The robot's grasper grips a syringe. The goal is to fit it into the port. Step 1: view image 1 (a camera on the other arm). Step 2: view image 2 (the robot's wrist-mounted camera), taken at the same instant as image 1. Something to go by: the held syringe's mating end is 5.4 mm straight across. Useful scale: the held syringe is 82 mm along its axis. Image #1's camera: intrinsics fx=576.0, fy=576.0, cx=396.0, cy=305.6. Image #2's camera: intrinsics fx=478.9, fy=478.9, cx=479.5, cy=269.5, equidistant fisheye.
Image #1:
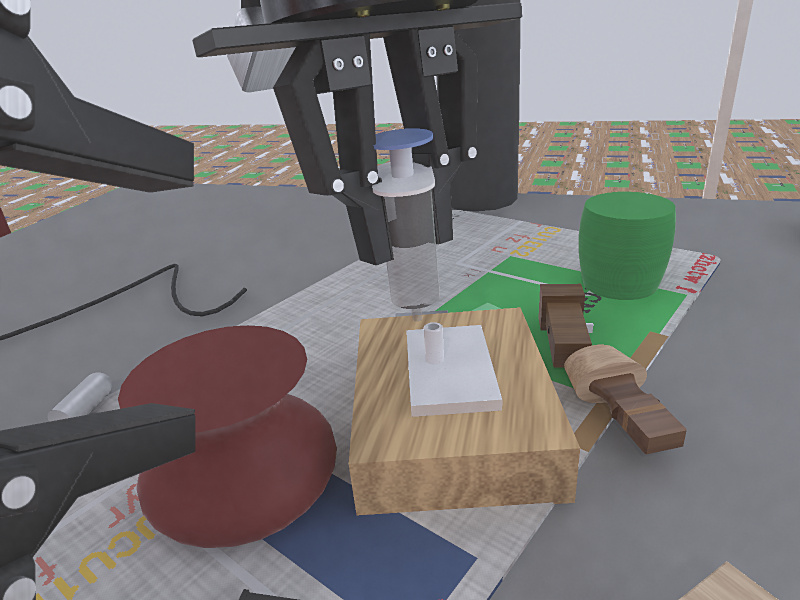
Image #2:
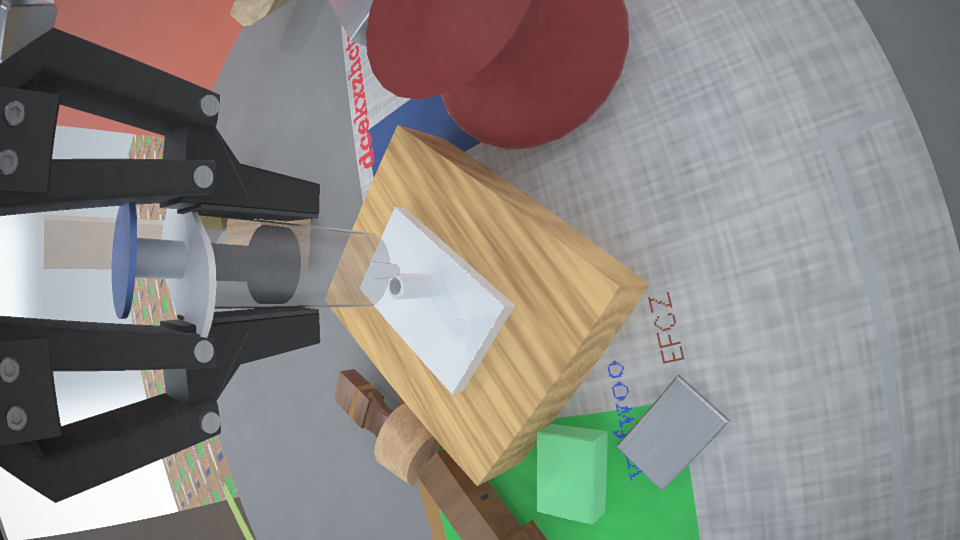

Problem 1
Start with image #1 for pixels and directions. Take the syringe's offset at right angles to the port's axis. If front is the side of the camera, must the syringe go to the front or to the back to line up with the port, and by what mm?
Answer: To the front, 0.8 mm.
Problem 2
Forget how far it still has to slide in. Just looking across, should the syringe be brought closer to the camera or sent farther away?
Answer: closer
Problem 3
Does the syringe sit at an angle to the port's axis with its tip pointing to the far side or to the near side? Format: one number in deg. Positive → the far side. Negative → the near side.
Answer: 1
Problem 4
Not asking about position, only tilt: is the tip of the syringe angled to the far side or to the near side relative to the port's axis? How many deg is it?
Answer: 1 degree to the far side
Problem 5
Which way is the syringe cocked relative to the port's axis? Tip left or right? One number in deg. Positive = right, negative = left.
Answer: 2
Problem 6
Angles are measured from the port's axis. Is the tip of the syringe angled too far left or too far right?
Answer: Too far right
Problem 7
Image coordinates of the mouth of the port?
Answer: [433, 326]
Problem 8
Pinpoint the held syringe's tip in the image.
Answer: [417, 319]
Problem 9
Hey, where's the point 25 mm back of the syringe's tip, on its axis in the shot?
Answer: [412, 269]
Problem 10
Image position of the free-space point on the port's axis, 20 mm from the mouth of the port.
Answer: [431, 287]
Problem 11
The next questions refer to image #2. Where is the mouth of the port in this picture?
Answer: [394, 286]
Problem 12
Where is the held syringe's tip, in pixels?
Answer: [395, 270]
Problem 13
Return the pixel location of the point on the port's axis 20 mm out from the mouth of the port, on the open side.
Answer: [344, 287]
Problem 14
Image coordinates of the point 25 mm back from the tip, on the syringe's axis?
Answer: [328, 267]
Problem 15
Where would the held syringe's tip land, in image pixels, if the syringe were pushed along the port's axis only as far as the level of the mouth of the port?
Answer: [404, 271]
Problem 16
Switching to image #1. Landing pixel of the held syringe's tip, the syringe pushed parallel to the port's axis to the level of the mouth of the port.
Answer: [418, 326]
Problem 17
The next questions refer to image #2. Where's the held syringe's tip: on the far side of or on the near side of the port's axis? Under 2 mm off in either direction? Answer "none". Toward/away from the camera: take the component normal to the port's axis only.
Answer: Near side
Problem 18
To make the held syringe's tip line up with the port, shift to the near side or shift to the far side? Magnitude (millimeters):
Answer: 4.8 mm to the far side
